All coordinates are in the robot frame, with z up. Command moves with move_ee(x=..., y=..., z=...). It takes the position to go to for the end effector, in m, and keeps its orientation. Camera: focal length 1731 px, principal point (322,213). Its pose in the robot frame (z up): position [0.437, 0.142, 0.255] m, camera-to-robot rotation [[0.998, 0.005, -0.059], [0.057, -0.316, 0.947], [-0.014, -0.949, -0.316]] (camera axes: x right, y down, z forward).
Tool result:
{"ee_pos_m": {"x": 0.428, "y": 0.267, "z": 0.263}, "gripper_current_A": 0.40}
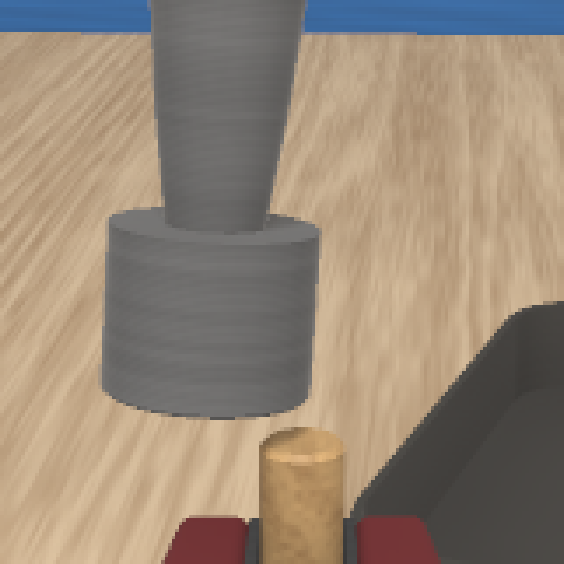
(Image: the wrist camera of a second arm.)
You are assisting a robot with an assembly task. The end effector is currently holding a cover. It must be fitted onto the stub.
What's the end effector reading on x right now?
0.428 m
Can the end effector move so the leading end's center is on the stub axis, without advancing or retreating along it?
move_ee(x=0.435, y=0.264, z=0.263)
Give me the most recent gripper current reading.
0.40 A
